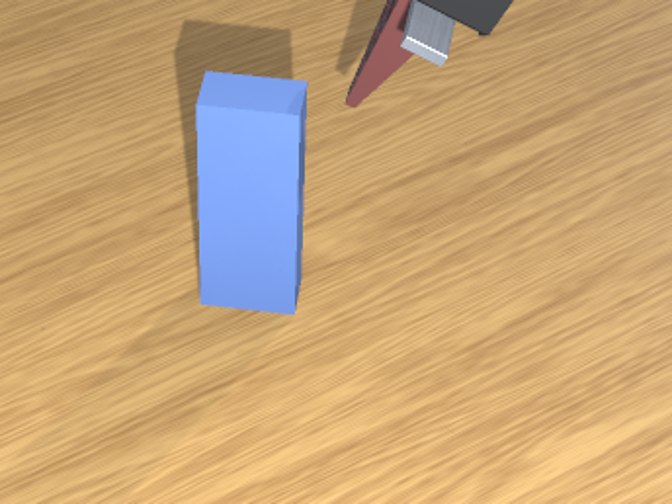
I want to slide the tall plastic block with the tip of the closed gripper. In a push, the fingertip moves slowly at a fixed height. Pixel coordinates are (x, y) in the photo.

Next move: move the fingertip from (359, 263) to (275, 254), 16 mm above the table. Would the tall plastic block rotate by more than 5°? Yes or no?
Yes
